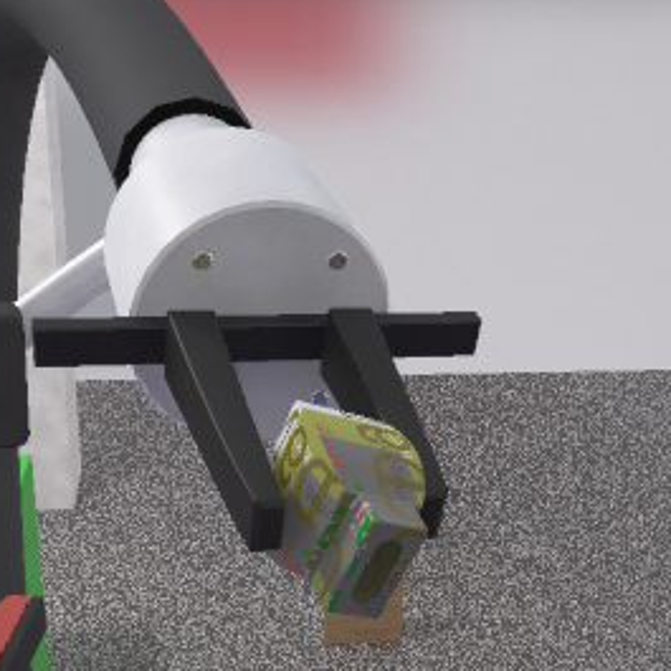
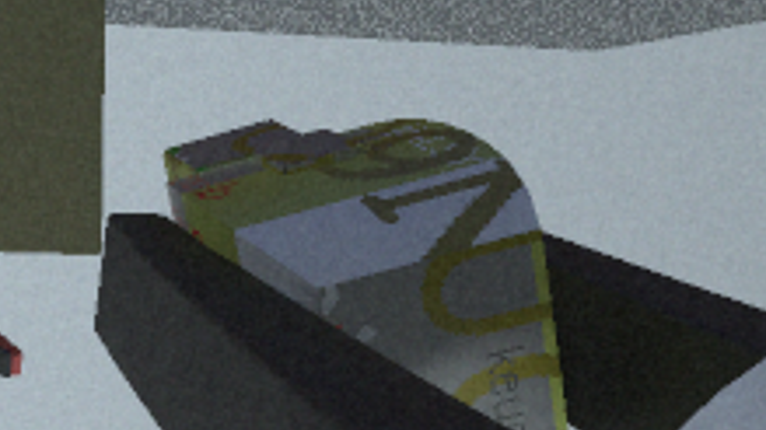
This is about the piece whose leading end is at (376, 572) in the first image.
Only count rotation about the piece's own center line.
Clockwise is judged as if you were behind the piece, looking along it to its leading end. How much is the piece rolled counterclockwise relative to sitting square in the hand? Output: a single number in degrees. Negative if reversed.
+18.1
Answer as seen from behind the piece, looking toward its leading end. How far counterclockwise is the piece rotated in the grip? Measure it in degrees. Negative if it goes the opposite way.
+18.1
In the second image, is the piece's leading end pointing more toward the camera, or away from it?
away
